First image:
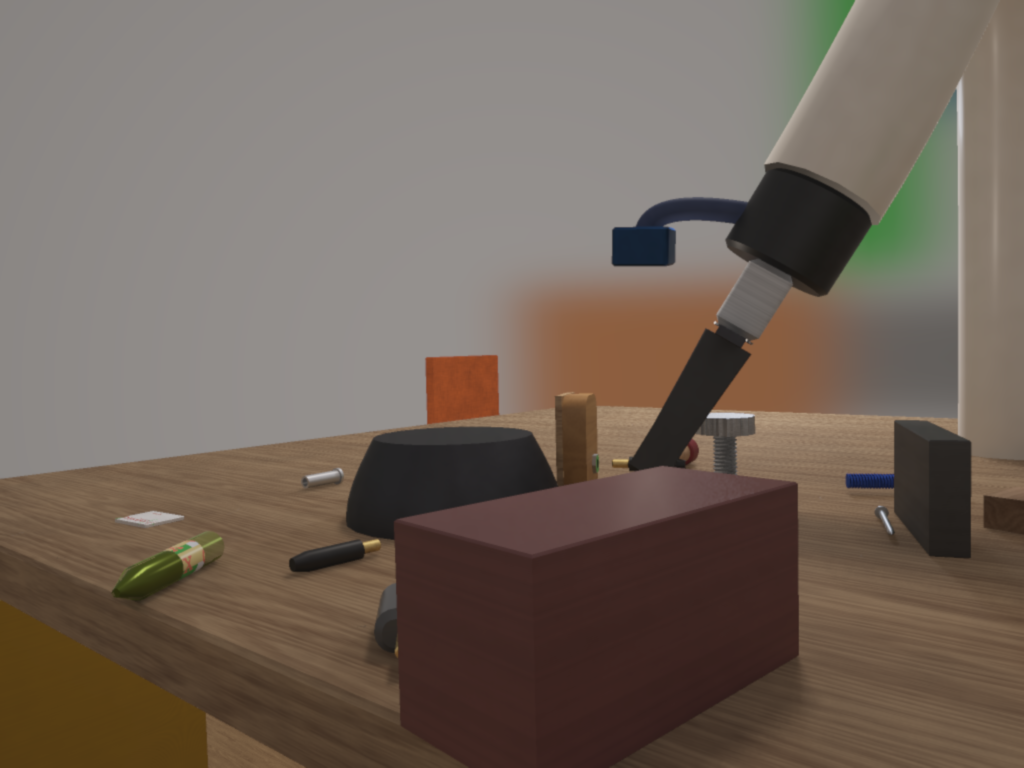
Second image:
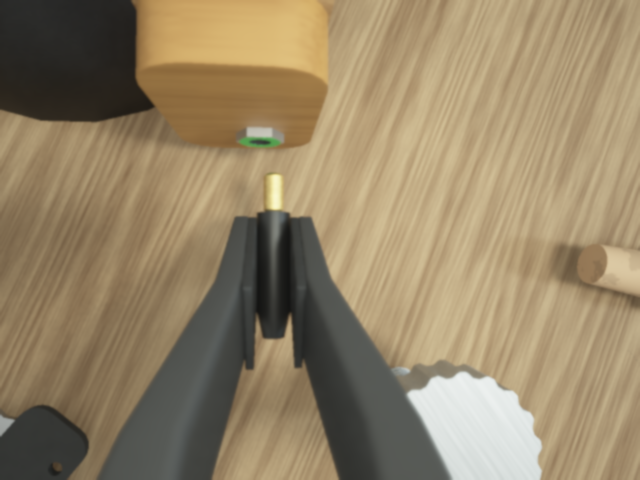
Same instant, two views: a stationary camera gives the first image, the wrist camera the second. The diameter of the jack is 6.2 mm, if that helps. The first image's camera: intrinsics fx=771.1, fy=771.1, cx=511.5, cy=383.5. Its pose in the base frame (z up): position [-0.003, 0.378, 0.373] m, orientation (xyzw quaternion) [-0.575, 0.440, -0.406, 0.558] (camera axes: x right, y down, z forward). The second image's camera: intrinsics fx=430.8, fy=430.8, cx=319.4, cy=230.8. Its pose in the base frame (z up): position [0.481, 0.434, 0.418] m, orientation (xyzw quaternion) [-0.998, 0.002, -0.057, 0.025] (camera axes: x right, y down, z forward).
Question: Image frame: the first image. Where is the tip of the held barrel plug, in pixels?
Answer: x=612, y=463

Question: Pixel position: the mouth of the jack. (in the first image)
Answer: x=597, y=463

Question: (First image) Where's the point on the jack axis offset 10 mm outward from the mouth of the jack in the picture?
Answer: x=613, y=464

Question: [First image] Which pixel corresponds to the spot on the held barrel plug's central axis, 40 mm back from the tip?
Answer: x=676, y=464

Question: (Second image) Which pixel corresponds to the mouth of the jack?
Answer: x=260, y=142

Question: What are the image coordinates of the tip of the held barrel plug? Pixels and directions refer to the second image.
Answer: x=273, y=173

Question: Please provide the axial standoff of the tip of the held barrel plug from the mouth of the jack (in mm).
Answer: 8.8 mm

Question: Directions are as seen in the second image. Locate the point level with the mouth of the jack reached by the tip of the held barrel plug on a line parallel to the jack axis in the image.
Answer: x=273, y=143

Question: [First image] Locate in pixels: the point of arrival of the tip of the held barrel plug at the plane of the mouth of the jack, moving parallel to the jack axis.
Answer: x=598, y=463

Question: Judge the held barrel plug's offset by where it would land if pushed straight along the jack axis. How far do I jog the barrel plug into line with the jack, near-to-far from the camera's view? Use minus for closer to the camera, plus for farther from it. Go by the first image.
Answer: -3.8 mm

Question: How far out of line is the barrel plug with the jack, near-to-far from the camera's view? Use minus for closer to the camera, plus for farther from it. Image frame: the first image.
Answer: +3.8 mm

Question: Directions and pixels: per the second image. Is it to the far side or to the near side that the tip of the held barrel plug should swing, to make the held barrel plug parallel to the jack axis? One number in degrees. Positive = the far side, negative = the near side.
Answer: 0.0
